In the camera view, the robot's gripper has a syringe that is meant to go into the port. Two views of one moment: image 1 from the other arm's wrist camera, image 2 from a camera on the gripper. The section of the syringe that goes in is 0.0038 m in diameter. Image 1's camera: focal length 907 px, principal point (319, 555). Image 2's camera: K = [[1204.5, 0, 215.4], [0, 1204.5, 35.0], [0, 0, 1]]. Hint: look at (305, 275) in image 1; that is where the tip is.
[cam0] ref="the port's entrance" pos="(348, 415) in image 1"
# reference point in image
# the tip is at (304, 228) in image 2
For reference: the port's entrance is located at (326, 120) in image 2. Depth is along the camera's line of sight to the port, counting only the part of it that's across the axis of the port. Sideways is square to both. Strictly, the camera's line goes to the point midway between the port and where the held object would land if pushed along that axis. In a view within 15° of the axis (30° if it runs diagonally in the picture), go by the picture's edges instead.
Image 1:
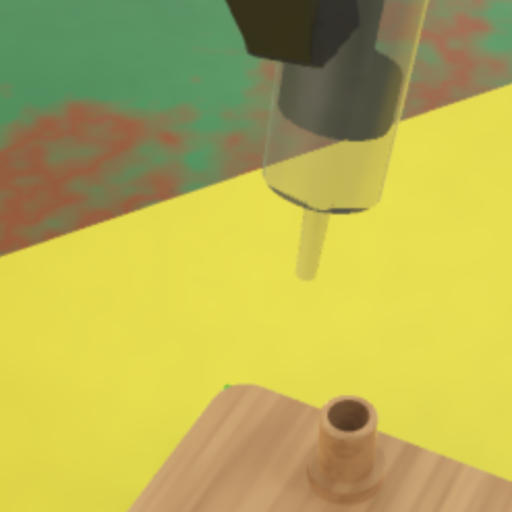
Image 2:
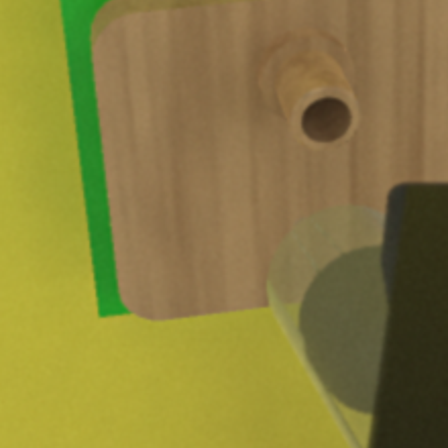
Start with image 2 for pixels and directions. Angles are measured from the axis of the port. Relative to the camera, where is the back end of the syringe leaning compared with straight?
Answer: Toward the camera
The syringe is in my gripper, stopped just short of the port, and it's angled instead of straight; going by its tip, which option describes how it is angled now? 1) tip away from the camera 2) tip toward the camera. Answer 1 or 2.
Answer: 1
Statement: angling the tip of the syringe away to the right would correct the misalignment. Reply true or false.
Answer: true
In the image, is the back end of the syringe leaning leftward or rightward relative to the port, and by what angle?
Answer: Rightward, 8°
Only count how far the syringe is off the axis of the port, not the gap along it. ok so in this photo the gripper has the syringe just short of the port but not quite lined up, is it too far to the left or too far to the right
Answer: too far to the left
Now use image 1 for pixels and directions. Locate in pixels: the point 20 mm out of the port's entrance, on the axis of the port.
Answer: (353, 324)
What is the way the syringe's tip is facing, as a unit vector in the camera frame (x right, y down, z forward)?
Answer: [-0.17, 0.65, 0.74]
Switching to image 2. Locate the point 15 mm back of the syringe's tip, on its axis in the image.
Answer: (344, 281)
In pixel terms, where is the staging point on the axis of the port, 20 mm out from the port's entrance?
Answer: (361, 197)
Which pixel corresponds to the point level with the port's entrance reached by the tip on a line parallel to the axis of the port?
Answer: (267, 124)
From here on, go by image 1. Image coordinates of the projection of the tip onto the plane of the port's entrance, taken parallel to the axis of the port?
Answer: (306, 397)
